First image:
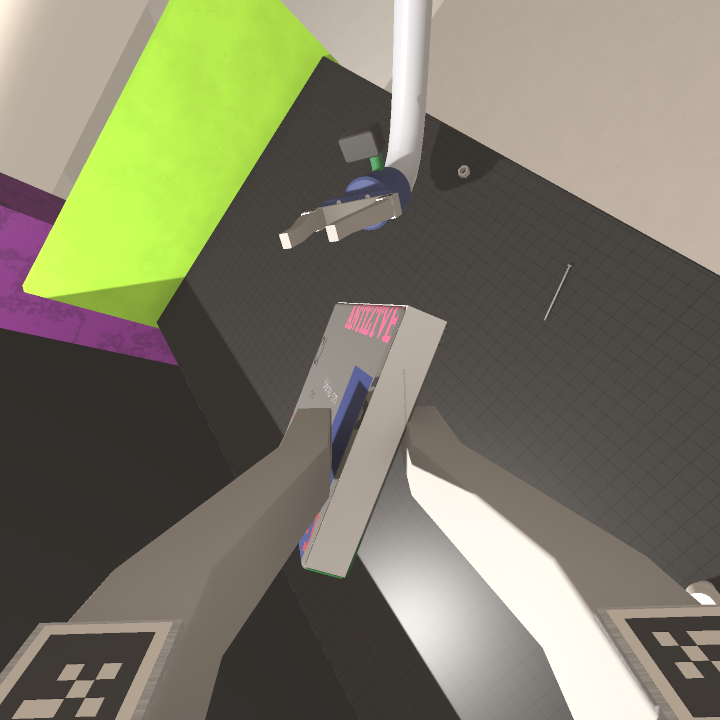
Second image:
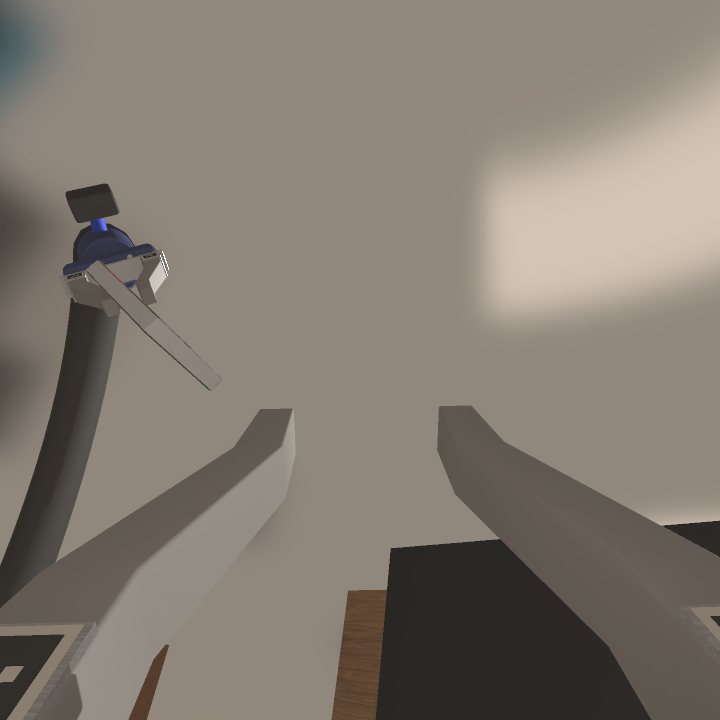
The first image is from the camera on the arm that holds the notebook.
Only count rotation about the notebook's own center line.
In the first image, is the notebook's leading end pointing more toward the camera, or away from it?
away
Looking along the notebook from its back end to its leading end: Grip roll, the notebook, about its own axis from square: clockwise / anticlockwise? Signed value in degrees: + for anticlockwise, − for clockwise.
-22.5
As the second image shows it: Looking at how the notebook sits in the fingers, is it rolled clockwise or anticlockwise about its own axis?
anticlockwise
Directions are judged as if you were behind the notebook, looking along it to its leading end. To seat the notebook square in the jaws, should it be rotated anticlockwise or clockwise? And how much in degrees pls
anticlockwise, 22.5 deg
